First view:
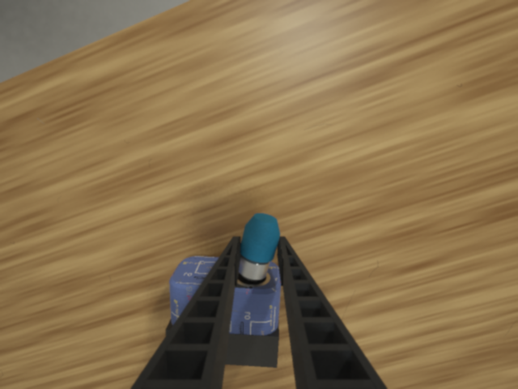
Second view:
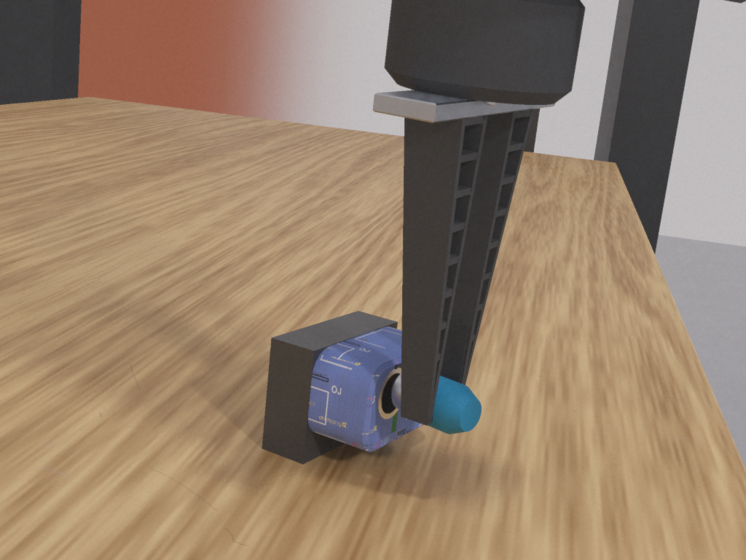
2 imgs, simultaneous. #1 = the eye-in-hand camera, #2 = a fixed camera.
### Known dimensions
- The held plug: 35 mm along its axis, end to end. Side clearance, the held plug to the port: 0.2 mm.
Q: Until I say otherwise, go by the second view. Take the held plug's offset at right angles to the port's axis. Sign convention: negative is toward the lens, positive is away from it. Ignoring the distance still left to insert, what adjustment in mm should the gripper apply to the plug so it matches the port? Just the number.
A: 1.0
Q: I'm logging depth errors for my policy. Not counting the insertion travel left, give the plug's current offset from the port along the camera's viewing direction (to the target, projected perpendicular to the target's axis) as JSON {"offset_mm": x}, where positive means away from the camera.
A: {"offset_mm": -1.0}
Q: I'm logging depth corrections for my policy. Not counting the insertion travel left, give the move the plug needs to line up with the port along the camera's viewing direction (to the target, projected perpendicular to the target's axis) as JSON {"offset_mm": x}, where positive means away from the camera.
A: {"offset_mm": 1.0}
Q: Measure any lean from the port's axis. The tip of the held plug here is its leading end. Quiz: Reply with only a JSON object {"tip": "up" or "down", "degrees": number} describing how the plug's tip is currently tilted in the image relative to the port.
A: {"tip": "up", "degrees": 3}
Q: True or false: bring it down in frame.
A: True
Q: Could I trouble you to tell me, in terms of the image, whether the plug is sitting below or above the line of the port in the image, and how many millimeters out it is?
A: Above, 3.3 mm
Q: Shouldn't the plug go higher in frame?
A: No
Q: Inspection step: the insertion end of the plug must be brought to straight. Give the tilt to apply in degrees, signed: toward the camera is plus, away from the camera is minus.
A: 10°
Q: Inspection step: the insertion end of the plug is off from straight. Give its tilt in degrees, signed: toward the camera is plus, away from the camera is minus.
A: -10°
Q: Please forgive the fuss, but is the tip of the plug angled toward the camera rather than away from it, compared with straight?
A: No
